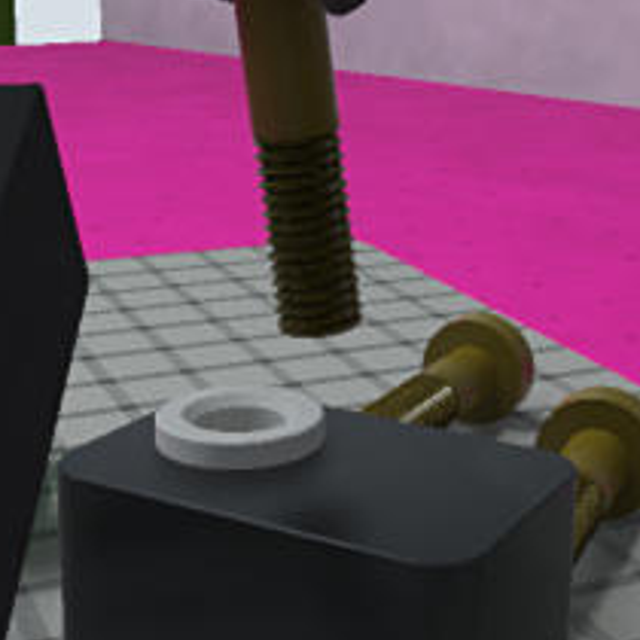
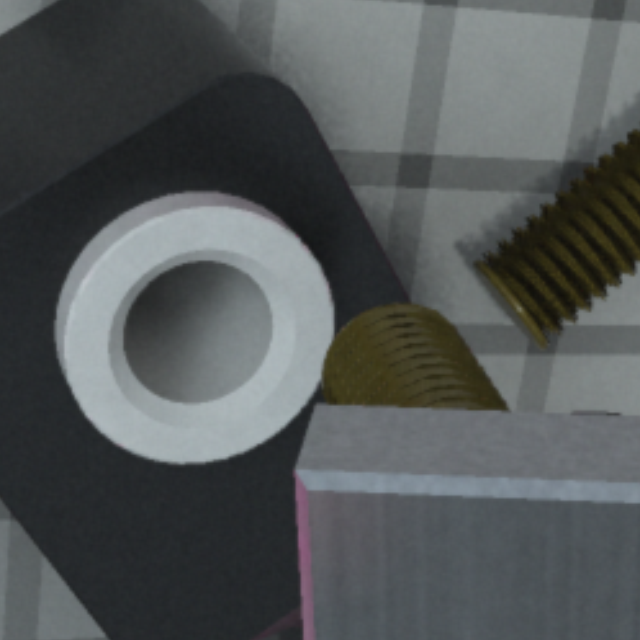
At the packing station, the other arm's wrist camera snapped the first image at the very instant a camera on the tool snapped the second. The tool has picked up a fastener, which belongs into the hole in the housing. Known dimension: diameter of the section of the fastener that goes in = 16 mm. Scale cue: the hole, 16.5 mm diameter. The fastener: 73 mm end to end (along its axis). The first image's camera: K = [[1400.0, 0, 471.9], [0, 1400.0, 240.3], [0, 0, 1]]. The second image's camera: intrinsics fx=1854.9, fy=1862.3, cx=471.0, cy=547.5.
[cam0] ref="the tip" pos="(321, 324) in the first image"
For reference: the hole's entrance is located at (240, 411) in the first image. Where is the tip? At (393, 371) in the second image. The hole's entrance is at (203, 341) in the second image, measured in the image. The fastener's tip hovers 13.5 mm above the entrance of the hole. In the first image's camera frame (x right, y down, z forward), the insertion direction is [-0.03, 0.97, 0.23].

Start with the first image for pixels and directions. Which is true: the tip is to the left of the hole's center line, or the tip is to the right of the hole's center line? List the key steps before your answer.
Tip at (321, 324), hole at (240, 411)
Gap along the axis ≈ 13.5 mm
Pushed straight in, it lands at (320, 395)
Its miss has a component of 80.6 px to the right
Scale that way ≈ 5.59 px/mm
Offset = 80.6 / 5.59 = 14.4 mm
Answer: Right
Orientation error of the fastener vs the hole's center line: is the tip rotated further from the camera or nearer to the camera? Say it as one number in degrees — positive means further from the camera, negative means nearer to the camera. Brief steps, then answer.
If it were straight, the fastener would be seen about 73° from end-on
It's seen about 71° from end-on
Its rear end leans 73 - 71 = 2° nearer to the camera, so its tip points further from the camera
Answer: 2
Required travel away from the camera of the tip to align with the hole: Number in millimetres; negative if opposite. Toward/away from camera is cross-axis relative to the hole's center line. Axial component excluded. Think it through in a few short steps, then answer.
The first image: tip at (321, 324), hole at (240, 411)
The second image: tip at (393, 371), hole at (203, 341)
Let g be the gap along the axis, d the offset away from the first image's camera, and s the offset to the right in the first image
s ≈ 14.4 mm
In the first image it looks 15.3 mm out along the axis: 0.94 g + 0.34 d - 0.01 s = 15.3
In the second image it looks 14.6 mm across the axis (right is positive): 0.84 d + 0.54 s = 14.6
Solving: g = 13.5 mm, d = 8.1 mm
Answer: -8.1
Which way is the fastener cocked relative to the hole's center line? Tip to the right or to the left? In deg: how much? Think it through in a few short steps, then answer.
Tip at (321, 324)
50 mm back along its center line: (285, 51)
If it were straight, that would be at (322, 48)
The difference has a component of 36.3 px to the left
At about 5.82 px/mm, that's 36.3 / 5.82 = 6.2 mm
Its rear end leans asin(6.2 / 50) = 7° that way, so its tip points to the right
Answer: Right, 7 degrees
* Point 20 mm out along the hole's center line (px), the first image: (239, 303)
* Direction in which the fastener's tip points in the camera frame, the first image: [0.09, 0.96, 0.27]
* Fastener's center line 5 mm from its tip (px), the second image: (404, 391)
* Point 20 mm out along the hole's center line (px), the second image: (257, 422)
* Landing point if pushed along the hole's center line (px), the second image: (351, 321)
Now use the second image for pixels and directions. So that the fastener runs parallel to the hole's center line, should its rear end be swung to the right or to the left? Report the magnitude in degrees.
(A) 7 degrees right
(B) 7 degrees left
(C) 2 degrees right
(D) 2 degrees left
A
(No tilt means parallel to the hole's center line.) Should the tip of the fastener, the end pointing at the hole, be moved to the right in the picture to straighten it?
No
